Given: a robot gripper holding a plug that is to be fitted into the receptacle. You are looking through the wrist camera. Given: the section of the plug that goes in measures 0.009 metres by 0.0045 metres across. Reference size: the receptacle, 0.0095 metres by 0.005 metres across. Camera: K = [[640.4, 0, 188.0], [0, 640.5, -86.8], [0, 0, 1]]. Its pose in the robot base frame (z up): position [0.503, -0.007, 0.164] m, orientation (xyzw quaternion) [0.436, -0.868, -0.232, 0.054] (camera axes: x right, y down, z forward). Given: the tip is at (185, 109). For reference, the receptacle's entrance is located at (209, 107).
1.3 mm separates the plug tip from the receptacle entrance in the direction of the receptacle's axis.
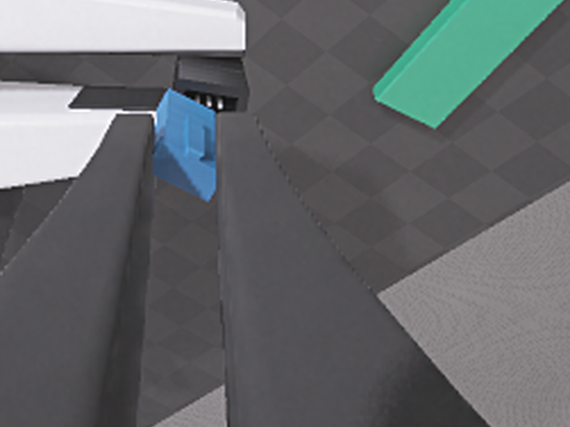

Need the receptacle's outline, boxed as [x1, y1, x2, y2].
[180, 89, 238, 125]
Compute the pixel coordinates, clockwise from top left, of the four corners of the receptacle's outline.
(185, 89), (238, 98), (233, 125), (180, 116)
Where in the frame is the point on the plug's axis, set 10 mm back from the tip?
(185, 139)
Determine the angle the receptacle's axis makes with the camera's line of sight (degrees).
20.9
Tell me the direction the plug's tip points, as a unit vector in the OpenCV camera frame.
[0.00, -0.17, 0.98]
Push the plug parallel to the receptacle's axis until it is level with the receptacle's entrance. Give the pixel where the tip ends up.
(185, 107)
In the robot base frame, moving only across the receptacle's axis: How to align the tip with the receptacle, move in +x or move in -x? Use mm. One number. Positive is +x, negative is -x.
-3
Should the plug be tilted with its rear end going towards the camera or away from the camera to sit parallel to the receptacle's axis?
towards
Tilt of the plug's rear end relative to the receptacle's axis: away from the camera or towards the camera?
away
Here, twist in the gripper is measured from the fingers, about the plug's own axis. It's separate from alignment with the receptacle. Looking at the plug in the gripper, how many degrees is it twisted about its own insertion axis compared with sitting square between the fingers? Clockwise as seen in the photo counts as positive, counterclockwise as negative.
28.9°
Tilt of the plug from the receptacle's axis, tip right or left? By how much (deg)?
0.3° left
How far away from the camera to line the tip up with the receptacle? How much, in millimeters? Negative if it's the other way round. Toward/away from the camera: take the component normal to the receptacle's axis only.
0
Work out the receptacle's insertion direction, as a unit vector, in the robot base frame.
[-0.25, 0.31, -0.92]
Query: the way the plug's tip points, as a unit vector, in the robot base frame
[-0.17, 0.26, -0.95]
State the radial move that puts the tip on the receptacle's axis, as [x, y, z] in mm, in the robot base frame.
[-2.6, -3.3, -0.4]
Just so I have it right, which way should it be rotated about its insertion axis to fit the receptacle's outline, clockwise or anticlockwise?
Anticlockwise
